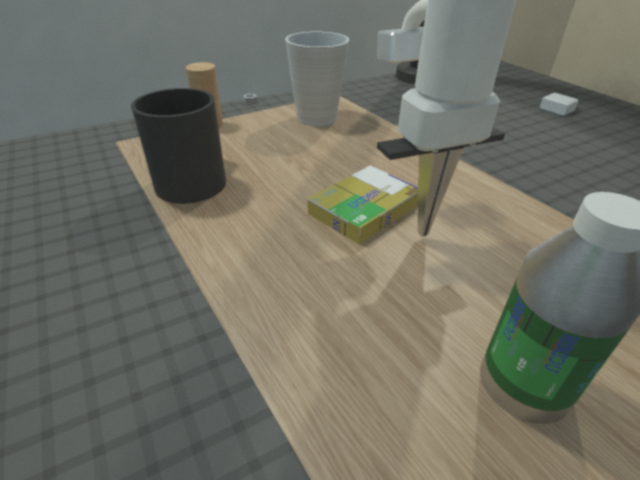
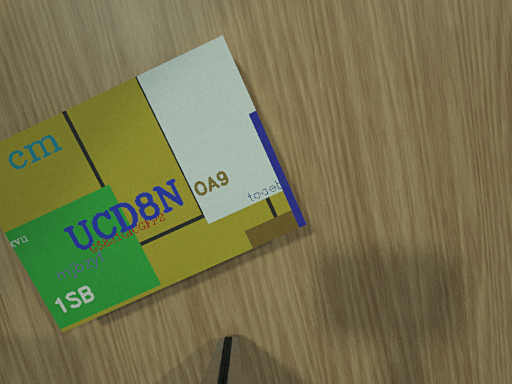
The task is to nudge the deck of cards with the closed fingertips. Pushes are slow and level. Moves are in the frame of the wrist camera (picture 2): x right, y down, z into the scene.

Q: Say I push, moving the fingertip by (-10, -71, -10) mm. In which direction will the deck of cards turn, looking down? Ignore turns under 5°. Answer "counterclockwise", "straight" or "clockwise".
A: counterclockwise

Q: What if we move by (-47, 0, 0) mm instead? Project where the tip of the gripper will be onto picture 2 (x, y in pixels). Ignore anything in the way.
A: (113, 344)

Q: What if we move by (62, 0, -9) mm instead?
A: (390, 355)
